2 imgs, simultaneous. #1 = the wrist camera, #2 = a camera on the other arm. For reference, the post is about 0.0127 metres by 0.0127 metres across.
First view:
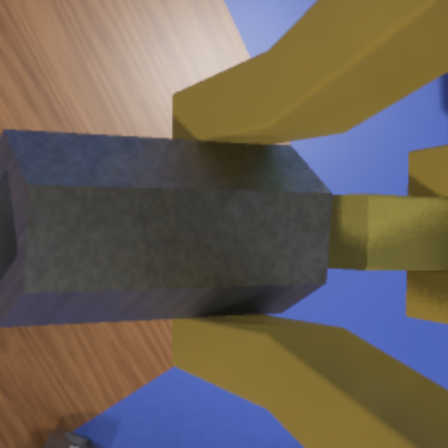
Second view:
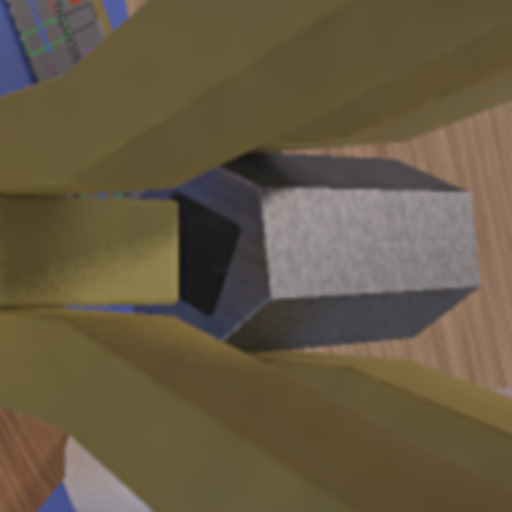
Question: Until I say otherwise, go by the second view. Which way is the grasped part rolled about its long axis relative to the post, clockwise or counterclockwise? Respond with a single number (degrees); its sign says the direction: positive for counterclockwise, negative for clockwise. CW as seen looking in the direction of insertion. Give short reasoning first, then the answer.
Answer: Across its leading end, its midline runs from [165, 334] to [219, 167]
Matched to the post, that would run from [193, 344] to [190, 161]
So it's rolled about 24° counterclockwise
Answer: +24
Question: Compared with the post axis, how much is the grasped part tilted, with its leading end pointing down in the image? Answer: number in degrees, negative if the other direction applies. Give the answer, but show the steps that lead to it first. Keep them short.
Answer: Leading end at [192, 252]
30 mm back along its center line: [333, 249]
If it were straight, that would be at [338, 253]
The difference has a component of 4.1 px up in the image
At about 6.84 px/mm, that's 4.1 / 6.84 = 0.6 mm
Its back end leans asin(0.6 / 30) = 1° that way, so its leading end points down in the image
Answer: +1
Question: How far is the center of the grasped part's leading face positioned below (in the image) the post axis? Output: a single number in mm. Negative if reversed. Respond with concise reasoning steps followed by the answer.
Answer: Leading end at [192, 252], post at [141, 252]
Gap along the axis ≈ 10.5 mm
Pushed straight on, it lands at [133, 252]
Its miss has a component of 0.3 px down in the image
Scale that way ≈ 7.9 px/mm
Offset = 0.3 / 7.9 = 0.0 mm
Answer: 0.0
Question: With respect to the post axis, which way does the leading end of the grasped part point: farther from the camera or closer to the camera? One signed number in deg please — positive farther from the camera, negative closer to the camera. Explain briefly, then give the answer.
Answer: Leading end at [192, 252]
30 mm back along its center line: [333, 249]
If it were straight, that would be at [338, 253]
The difference has a component of 5.0 px farther from the camera
At about 5.59 px/mm, that's 5.0 / 5.59 = 0.9 mm
Its back end leans asin(0.9 / 30) = 2° that way, so its leading end points closer to the camera
Answer: -2
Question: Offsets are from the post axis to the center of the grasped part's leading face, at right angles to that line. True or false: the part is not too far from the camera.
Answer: False
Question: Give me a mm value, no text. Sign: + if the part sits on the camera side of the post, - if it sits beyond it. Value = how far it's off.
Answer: -1.5
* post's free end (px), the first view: [343, 231]
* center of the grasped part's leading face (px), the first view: [287, 230]
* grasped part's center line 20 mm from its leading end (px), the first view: [179, 229]
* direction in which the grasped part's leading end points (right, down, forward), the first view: [0.88, 0.00, 0.47]
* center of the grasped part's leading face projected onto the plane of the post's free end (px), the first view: [337, 231]
